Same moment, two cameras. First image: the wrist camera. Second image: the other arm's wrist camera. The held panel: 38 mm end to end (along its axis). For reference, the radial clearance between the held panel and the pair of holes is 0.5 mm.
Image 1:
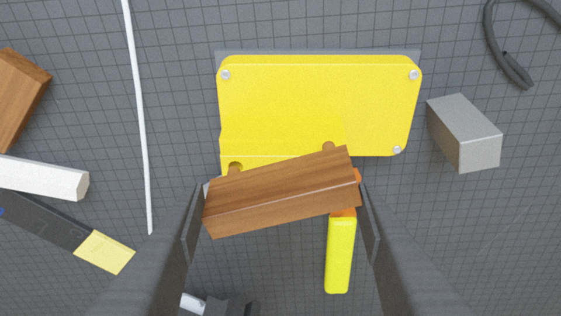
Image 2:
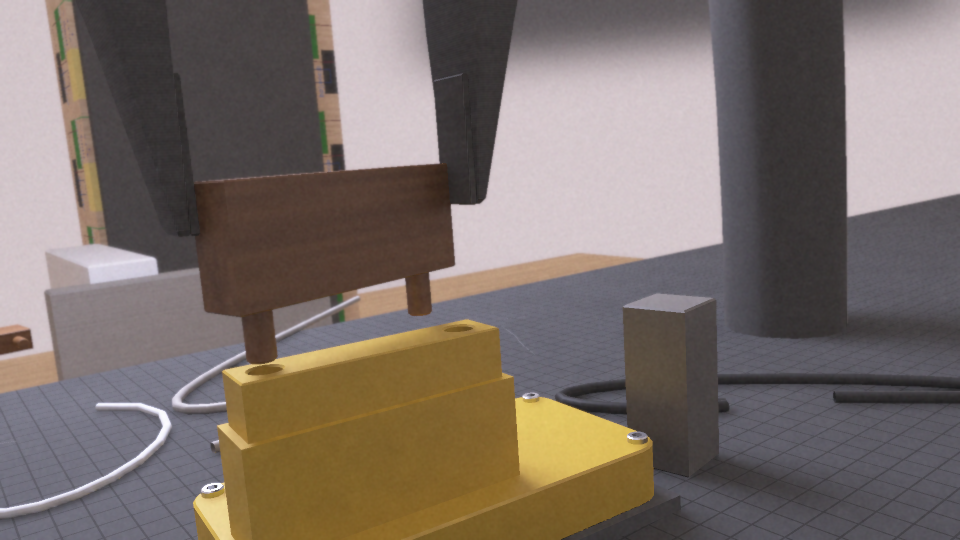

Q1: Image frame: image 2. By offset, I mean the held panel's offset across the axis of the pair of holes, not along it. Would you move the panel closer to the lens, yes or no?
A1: Yes
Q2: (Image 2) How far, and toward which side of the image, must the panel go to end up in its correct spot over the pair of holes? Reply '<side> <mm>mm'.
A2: right 4.1mm
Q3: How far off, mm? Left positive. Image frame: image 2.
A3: 4.1 mm
